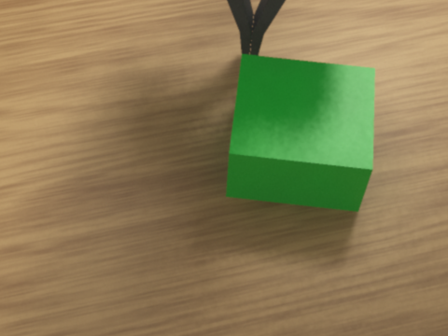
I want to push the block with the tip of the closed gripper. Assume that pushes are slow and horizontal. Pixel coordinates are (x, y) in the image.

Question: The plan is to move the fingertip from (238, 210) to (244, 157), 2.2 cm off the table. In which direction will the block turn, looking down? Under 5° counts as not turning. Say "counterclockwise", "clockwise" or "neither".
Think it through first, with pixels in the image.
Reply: In the image, it goes mostly up.
The center of mass is at (300, 132).
The push's line passes left of the center of mass.
Pushing up, left of the center of mass, turns it clockwise.
Answer: clockwise
